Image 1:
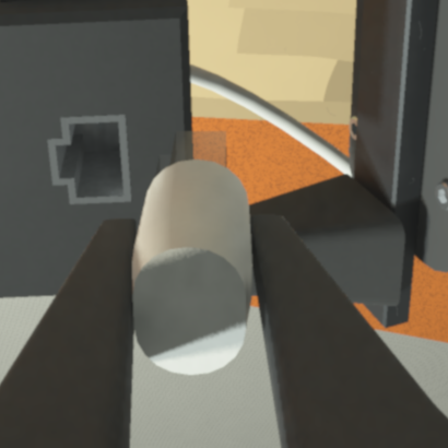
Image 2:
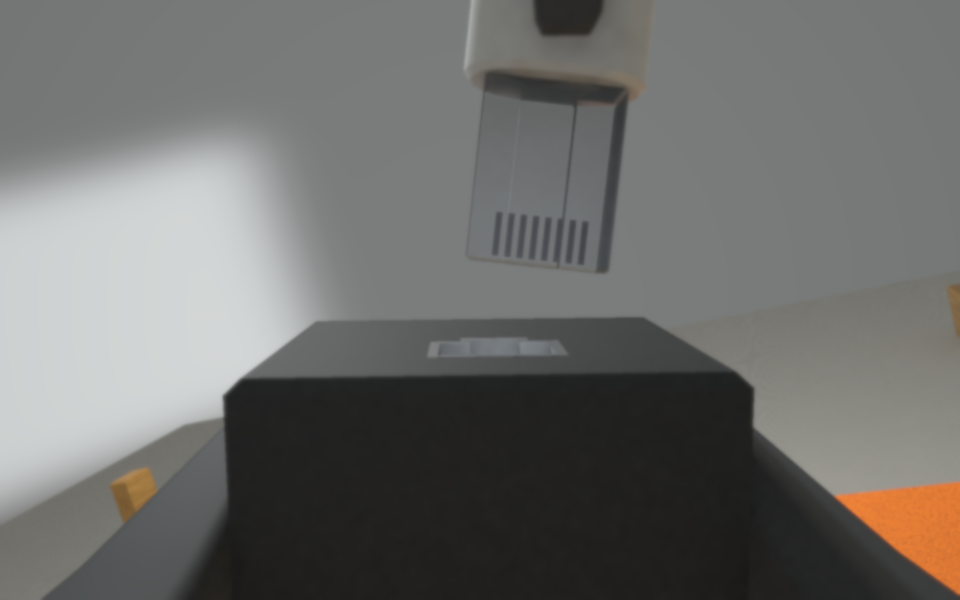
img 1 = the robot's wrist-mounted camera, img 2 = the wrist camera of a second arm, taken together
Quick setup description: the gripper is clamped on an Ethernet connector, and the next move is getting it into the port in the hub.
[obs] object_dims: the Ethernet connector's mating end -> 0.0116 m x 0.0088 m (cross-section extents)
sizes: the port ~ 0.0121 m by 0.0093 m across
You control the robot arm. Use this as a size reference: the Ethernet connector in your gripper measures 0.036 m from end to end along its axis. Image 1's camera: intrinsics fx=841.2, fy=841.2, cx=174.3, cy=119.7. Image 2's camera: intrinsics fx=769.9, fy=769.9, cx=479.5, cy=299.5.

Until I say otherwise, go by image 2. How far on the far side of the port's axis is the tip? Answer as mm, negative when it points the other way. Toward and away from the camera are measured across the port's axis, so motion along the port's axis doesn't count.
-15

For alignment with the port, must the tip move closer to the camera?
no

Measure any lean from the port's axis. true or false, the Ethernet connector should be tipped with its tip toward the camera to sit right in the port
false

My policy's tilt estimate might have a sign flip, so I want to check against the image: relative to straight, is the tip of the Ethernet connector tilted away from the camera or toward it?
The tip is tilted toward the camera.

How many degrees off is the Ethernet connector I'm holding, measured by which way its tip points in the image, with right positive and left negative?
-6.5°

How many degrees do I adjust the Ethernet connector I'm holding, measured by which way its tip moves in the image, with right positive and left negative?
6.5°
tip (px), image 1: (201, 171)
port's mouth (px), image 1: (96, 160)
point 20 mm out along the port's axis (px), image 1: (85, 235)
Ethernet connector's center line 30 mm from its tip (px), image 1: (191, 282)
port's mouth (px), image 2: (496, 348)
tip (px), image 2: (533, 266)
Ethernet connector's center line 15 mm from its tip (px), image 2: (553, 88)
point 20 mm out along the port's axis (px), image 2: (494, 156)
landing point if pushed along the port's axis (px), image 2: (534, 378)
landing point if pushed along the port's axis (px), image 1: (198, 139)

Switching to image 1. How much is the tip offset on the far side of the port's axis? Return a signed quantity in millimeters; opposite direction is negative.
-4

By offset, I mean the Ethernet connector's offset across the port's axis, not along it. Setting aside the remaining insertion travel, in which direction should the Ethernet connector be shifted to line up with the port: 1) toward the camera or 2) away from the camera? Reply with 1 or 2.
2
